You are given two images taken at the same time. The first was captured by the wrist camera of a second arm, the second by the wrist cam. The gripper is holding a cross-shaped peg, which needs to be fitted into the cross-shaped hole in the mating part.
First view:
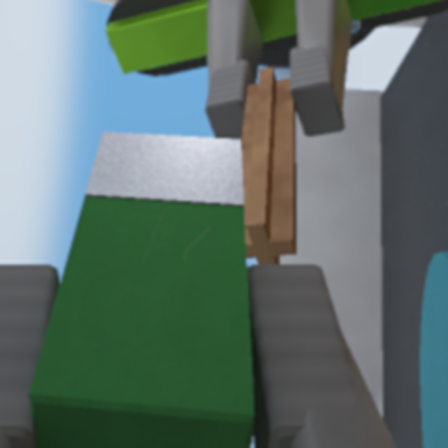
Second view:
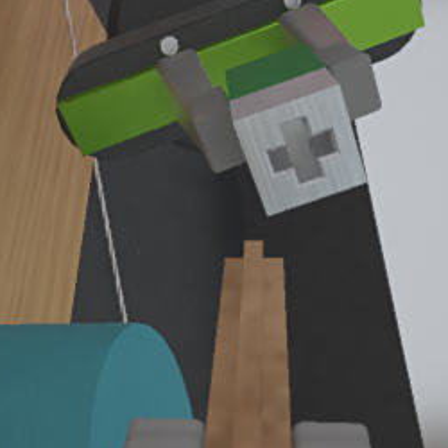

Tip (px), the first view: [262, 250]
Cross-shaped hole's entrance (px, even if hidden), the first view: [170, 191]
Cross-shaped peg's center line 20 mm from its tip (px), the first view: [267, 163]
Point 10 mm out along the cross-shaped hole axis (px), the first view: [175, 145]
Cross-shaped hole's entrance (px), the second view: [302, 152]
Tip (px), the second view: [254, 264]
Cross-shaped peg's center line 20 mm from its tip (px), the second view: [251, 345]
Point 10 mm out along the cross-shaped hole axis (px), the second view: [312, 176]
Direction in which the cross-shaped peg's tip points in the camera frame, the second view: [0.00, -0.44, 0.90]
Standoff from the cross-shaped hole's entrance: 5.0 mm
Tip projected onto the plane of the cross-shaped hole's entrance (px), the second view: [252, 249]
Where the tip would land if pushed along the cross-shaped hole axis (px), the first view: [264, 278]

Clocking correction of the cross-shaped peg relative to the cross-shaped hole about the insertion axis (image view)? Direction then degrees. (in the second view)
CCW 18 deg

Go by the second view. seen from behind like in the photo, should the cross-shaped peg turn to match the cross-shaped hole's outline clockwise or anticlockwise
anticlockwise

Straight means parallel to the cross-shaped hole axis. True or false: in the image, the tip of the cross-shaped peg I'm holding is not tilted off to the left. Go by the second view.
True

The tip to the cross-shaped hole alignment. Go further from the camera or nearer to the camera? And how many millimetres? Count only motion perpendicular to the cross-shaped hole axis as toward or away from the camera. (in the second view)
14.8 mm nearer

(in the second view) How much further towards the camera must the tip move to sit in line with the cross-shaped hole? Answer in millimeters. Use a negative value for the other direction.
+14.8

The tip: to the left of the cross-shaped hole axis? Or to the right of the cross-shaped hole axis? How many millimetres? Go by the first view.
12.6 mm right

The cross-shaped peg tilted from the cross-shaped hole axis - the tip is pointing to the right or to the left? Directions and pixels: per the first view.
Left

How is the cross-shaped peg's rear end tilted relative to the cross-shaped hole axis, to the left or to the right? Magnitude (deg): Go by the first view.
6° right
